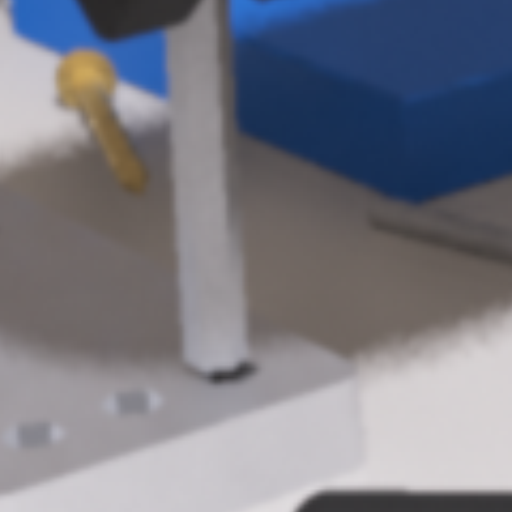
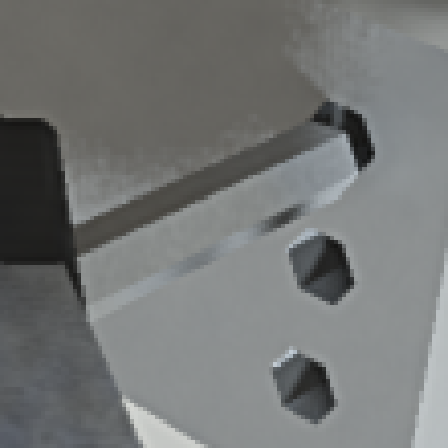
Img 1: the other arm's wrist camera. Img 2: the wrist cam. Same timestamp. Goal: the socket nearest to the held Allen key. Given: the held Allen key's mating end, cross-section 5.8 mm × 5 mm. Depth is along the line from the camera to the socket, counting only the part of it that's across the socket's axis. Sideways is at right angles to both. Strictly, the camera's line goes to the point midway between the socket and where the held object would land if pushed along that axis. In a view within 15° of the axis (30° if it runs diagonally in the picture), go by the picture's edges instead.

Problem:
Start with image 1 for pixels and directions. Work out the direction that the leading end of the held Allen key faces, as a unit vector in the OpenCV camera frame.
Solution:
[0.00, 0.87, 0.49]
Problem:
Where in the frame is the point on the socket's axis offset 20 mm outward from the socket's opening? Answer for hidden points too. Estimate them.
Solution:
(206, 165)
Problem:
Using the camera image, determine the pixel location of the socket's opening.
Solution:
(227, 371)
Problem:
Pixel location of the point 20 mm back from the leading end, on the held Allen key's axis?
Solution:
(204, 155)
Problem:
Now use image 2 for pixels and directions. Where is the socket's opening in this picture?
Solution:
(339, 139)
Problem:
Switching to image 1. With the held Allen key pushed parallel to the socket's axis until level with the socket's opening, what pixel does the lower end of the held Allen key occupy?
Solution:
(217, 374)
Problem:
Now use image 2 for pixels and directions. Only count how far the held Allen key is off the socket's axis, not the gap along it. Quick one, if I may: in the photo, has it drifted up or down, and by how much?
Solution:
Down, 1 mm
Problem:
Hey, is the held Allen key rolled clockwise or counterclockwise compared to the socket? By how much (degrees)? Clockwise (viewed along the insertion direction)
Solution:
Counterclockwise, 2°
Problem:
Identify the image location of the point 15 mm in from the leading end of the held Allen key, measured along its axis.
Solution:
(199, 218)
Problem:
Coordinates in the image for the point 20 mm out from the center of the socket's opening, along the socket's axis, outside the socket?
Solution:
(158, 228)
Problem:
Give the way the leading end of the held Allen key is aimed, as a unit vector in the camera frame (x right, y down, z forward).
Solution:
[0.71, -0.19, 0.68]
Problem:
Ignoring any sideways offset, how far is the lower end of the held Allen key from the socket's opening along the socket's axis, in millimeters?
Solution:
1 mm
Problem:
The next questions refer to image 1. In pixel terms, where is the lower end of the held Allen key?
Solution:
(216, 362)
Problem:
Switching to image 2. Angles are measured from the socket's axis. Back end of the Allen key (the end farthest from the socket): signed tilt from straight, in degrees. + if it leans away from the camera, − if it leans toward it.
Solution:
-3°
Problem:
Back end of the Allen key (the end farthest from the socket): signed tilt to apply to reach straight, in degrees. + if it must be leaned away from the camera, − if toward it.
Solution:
3°
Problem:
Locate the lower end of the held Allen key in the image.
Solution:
(327, 158)
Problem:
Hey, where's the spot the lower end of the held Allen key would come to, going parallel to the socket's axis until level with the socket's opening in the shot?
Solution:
(336, 153)
